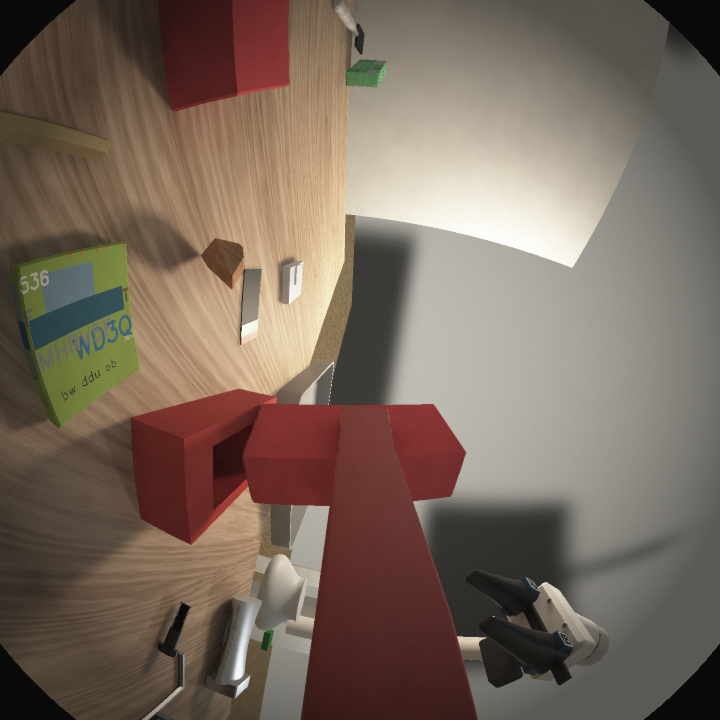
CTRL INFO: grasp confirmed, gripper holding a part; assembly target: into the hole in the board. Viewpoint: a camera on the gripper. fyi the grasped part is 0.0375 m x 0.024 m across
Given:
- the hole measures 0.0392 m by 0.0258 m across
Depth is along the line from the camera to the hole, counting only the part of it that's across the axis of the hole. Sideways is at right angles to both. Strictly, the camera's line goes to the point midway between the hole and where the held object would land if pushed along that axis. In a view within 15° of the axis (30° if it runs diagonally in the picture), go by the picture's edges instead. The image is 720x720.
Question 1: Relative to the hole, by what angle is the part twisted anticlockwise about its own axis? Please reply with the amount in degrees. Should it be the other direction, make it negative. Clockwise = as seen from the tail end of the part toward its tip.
17.8

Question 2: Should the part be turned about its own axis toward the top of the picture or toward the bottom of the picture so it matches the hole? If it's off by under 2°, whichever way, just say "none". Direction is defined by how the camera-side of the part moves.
Up

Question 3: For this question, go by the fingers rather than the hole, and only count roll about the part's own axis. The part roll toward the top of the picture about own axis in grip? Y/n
Yes

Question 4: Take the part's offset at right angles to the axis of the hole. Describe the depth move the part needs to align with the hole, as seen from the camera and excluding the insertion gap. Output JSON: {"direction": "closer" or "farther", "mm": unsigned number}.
{"direction": "closer", "mm": 4.8}

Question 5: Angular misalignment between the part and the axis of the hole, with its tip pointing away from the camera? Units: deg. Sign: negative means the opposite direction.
-5.7

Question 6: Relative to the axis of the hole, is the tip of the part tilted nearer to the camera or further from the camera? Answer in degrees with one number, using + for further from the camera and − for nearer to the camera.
-5.7

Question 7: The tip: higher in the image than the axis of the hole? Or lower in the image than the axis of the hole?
Higher

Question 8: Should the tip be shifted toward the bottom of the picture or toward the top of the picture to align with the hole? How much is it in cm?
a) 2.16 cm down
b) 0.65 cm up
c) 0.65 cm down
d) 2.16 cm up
c

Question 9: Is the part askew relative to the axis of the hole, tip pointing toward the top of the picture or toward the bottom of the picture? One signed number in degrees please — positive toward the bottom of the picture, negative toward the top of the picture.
11.7

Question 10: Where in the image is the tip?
(255, 450)

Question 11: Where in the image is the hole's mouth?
(237, 461)

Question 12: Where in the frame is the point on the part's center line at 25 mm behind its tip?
(315, 452)

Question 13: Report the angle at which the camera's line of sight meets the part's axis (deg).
76.3°

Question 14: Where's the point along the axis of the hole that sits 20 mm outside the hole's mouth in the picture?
(284, 473)

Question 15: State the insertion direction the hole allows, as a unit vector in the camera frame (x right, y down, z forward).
[-0.98, -0.17, 0.05]

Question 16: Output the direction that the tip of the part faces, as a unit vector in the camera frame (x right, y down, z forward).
[-0.99, -0.02, -0.12]

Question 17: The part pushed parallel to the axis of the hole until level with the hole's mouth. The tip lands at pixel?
(245, 447)

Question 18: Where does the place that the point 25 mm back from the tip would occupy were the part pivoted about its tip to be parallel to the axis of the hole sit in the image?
(313, 464)

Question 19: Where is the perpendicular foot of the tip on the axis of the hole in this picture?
(248, 464)
